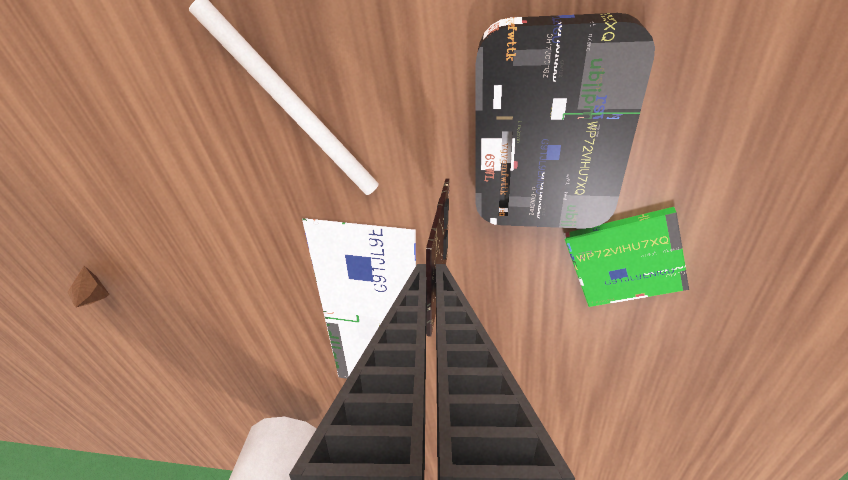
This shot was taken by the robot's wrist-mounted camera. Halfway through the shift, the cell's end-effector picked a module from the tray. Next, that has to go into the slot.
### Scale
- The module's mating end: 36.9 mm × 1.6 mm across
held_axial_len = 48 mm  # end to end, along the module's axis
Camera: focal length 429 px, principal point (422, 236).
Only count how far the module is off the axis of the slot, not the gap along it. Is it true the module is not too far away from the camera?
No
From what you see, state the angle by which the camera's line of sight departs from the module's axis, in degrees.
31
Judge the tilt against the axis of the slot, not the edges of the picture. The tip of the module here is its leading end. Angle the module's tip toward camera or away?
toward
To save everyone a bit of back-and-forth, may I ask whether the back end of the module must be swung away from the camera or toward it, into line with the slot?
Away
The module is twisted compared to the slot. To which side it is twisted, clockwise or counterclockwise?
Clockwise
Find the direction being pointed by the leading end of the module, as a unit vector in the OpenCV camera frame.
[0.17, -0.54, 0.82]
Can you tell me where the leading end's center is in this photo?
(446, 219)
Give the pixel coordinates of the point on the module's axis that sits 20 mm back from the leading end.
(440, 246)
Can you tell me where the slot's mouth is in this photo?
(505, 176)
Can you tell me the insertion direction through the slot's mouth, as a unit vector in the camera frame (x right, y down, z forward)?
[0.16, -0.63, 0.76]
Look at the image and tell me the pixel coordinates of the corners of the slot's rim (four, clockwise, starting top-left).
(502, 131), (512, 131), (507, 216), (498, 215)
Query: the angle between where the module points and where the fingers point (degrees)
8
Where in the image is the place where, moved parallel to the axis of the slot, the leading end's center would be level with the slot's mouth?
(449, 203)
